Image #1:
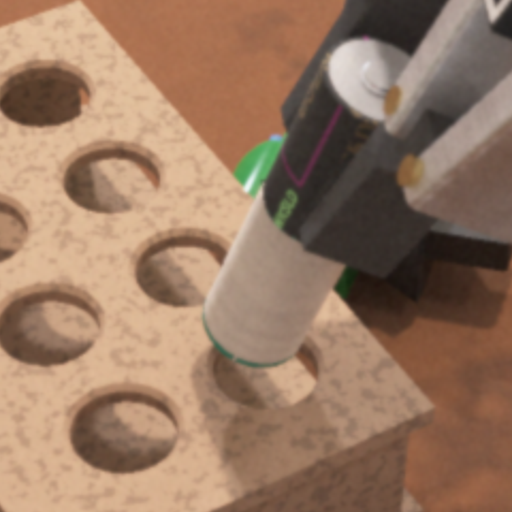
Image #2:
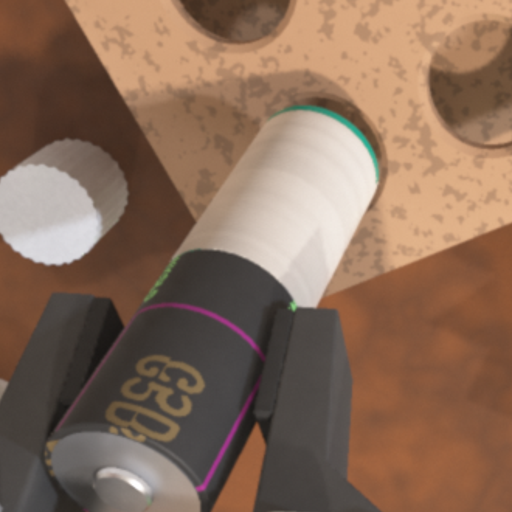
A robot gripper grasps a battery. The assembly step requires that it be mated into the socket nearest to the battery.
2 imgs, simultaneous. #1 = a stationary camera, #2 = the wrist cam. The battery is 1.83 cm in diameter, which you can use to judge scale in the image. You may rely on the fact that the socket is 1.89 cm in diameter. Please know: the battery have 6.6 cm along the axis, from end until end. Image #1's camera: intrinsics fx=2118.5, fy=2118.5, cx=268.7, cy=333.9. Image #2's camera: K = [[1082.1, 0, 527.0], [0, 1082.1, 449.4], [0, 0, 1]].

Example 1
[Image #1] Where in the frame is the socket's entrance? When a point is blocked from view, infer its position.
(265,365)

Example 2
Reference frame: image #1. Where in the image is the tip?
(251,326)

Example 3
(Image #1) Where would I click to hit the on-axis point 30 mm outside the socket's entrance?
(268,244)

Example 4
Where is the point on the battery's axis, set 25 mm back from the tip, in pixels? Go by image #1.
(296,240)

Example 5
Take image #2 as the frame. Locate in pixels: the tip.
(319,160)

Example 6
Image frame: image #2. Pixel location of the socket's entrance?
(320,160)

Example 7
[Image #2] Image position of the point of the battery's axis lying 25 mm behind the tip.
(259,262)

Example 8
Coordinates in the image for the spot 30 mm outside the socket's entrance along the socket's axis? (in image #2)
(273,224)

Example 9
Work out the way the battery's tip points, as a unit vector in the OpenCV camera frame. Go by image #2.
[0.19, -0.72, 0.67]

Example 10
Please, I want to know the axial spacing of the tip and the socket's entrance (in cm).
0.85

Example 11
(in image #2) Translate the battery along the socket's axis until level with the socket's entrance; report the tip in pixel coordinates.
(330,145)

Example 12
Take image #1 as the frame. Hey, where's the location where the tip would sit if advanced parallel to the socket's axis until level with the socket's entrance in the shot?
(250,359)

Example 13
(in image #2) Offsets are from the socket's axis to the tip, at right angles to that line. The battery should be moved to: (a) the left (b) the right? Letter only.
a

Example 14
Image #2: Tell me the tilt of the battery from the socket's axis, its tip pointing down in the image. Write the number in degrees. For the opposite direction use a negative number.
-16

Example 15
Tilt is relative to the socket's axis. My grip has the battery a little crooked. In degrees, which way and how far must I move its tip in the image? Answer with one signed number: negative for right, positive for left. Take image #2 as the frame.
9°

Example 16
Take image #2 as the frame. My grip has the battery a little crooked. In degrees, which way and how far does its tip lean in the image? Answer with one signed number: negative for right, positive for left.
-9°

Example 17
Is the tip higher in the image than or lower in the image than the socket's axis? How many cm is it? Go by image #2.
0.24 cm higher

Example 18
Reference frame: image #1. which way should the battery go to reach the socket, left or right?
right

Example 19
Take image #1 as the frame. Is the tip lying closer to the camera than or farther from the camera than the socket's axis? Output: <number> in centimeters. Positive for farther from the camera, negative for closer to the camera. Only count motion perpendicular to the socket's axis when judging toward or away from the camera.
0.14

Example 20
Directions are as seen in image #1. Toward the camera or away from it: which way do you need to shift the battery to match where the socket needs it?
Toward
